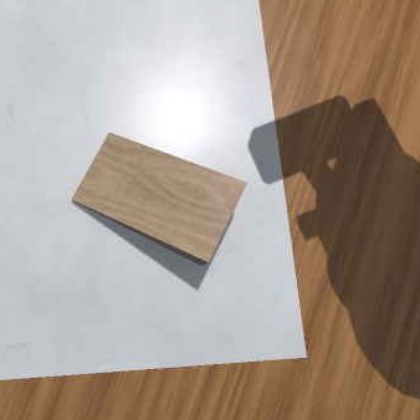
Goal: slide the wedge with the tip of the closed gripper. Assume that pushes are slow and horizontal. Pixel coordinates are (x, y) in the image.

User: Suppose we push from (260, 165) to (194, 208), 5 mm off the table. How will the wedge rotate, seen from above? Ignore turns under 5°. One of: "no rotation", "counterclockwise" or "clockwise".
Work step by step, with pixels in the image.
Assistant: In the image, it goes mostly left.
The center of mass is at (172, 203).
The push's line passes below the center of mass.
Pushing left, below the center of mass, turns it clockwise.
Answer: clockwise
